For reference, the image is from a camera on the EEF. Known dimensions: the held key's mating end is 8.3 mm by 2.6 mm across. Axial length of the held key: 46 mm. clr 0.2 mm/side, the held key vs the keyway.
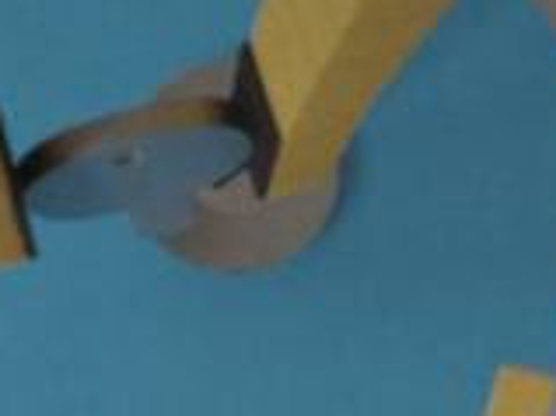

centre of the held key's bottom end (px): (164, 227)
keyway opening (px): (233, 165)
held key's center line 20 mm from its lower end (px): (148, 191)
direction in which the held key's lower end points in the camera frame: [0.11, 0.20, 0.97]
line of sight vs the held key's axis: 14°
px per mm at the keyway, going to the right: 6.8
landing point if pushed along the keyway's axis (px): (158, 234)
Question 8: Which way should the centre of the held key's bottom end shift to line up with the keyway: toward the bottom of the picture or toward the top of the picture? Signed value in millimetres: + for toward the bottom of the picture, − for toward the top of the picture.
-10.3
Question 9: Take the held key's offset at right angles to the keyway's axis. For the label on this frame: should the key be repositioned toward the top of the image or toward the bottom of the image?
Top
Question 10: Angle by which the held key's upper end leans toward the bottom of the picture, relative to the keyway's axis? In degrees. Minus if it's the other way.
-4
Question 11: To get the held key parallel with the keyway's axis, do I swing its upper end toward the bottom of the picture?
yes
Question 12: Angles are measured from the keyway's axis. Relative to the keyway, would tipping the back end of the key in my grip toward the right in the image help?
Yes
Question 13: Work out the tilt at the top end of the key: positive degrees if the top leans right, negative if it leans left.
-14°
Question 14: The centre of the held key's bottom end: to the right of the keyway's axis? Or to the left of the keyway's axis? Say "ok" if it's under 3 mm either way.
left
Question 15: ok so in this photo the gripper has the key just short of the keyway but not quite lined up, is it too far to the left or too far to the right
too far to the left
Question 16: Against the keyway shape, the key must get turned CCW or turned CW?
CCW
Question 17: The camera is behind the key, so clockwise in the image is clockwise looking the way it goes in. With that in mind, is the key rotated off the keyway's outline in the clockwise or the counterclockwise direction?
It's rotated off in the clockwise direction.
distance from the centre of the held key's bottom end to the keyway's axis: 15.1 mm
